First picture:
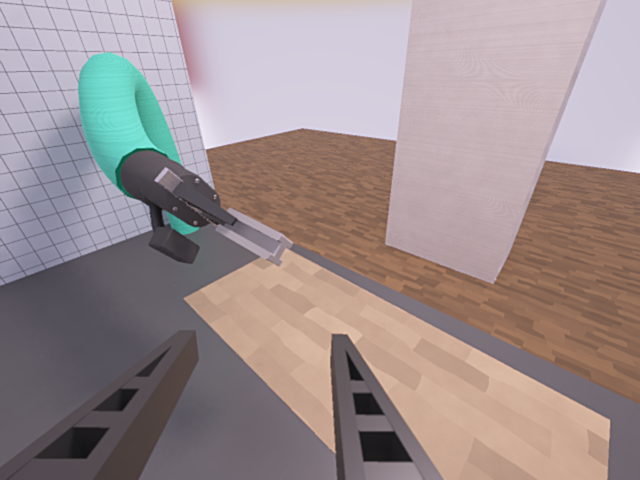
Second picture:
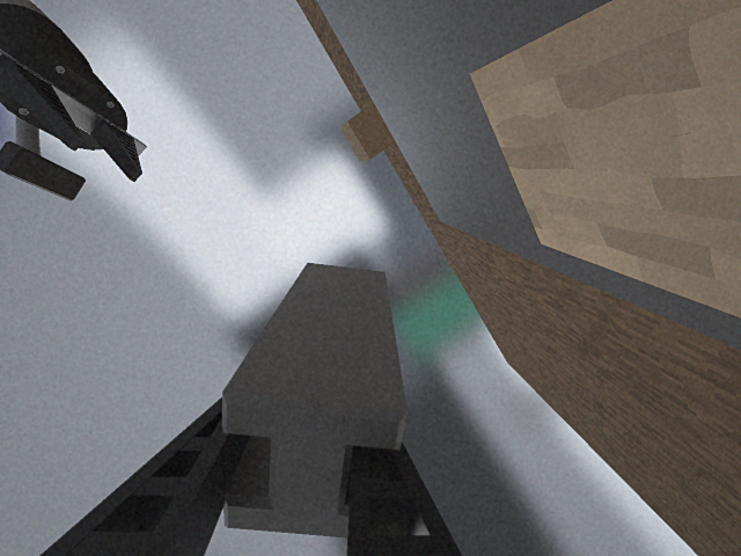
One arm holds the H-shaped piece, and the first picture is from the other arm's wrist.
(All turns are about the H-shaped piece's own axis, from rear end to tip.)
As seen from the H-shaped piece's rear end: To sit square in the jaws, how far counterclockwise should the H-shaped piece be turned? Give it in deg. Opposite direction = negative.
5.2

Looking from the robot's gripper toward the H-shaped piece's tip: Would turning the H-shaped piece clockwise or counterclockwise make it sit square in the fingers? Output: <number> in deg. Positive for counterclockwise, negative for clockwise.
5.2

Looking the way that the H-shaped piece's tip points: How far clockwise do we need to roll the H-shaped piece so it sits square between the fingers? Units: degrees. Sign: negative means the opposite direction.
-5.2

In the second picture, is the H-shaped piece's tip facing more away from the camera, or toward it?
Away

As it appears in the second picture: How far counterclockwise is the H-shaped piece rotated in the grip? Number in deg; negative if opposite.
-5.2
